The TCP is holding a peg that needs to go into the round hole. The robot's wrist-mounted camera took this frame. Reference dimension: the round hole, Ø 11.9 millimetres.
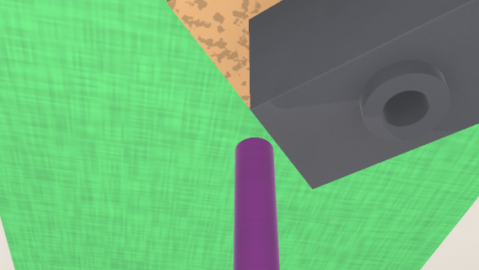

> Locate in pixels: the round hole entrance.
(405,109)
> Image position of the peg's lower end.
(254,148)
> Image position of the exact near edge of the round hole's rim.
(405,91)
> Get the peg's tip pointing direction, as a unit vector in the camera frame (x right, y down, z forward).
[0.01, -0.77, 0.63]
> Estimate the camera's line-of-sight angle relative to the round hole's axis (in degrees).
42.2
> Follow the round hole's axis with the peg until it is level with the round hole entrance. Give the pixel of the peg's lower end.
(253,111)
